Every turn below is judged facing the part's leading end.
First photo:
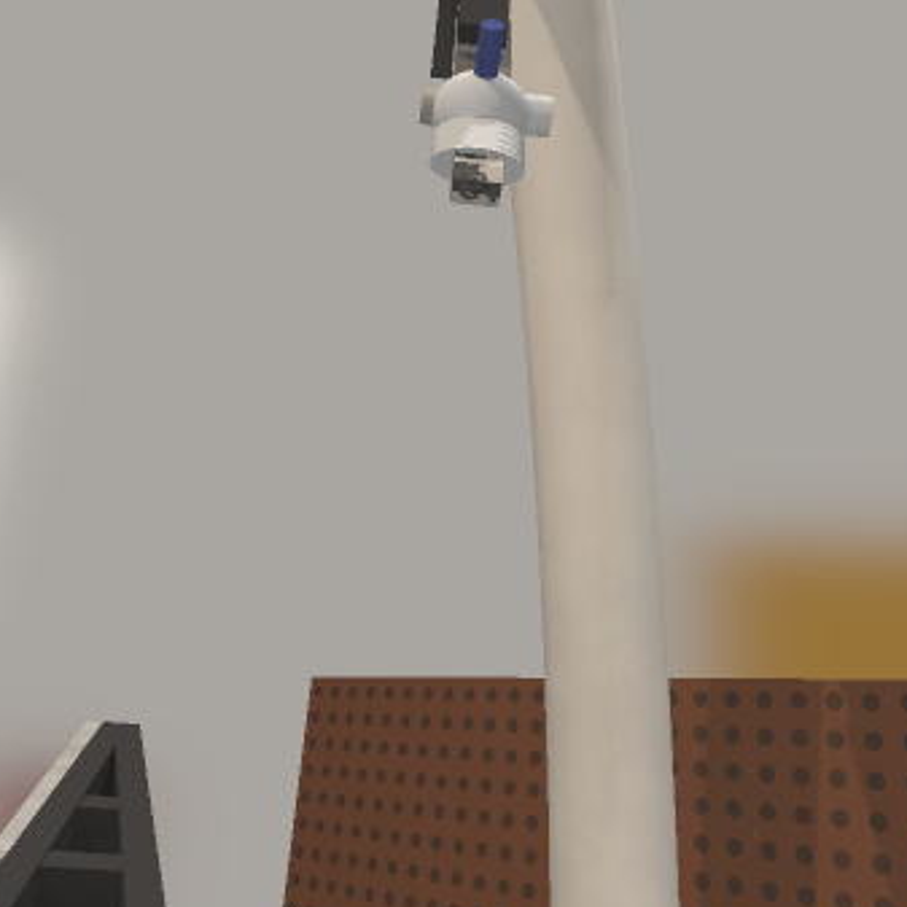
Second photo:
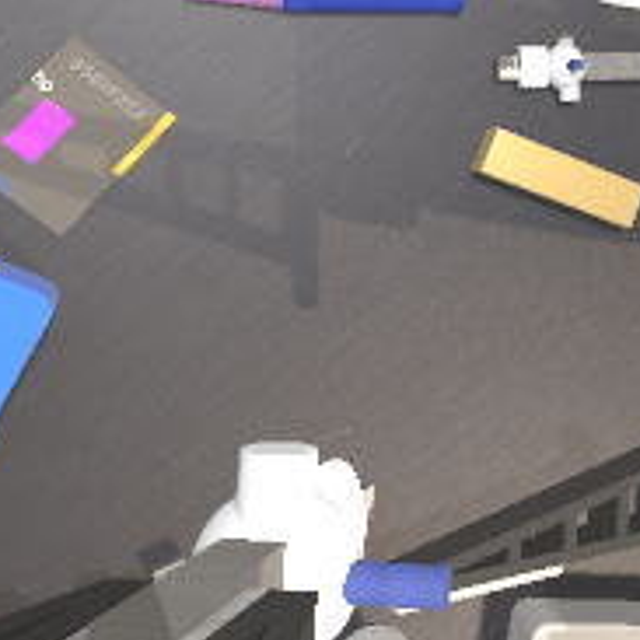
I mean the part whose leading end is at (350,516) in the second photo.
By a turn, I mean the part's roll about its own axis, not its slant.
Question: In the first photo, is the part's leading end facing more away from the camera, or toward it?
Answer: Toward
